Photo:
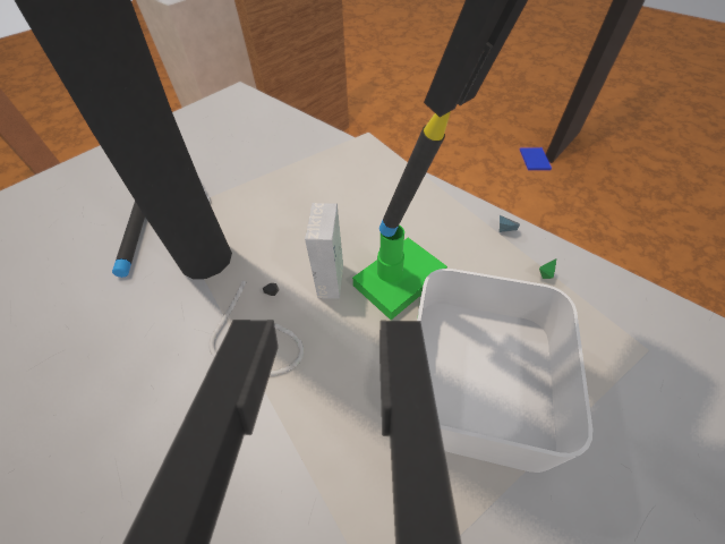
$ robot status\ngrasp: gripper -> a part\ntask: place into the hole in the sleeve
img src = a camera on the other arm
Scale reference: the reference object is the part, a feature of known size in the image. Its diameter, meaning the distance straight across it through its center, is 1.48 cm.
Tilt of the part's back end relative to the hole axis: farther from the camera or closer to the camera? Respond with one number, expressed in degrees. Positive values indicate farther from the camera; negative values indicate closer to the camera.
-11
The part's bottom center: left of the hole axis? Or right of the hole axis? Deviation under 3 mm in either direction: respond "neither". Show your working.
Bottom at (387, 230), hole at (392, 231)
Gap along the axis ≈ 2.0 mm
Pushed straight in, it lands at (386, 231)
Its miss has a component of 5.5 px left
Scale that way ≈ 1.13 px/mm
Offset = 5.5 / 1.13 = 4.9 mm
=> left
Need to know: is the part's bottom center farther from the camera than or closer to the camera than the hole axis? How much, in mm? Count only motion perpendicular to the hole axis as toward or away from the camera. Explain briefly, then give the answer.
Bottom at (387, 230), hole at (392, 231)
Gap along the axis ≈ 2.0 mm
Pushed straight in, it lands at (386, 231)
Its miss has a component of 0.0 px farther from the camera
Scale that way ≈ 0.82 px/mm
Offset = 0.0 / 0.82 = 0.0 mm
=> 0.0 mm
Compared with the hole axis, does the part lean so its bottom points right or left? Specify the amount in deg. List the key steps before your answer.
Bottom at (387, 230)
50 mm back along its center line: (403, 195)
If it were straight, that would be at (389, 184)
The difference has a component of 15.1 px right
At about 1.3 px/mm, that's 15.1 / 1.3 = 11.6 mm
Its back end leans asin(11.6 / 50) = 13° that way, so its bottom points left
=> left, 13°
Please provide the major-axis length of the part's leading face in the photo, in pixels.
14 px
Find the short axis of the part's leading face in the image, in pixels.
12 px
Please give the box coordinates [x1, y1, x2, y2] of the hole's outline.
[381, 224, 403, 239]
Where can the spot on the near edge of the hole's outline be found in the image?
(392, 239)
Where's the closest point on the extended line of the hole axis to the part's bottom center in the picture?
(392, 230)
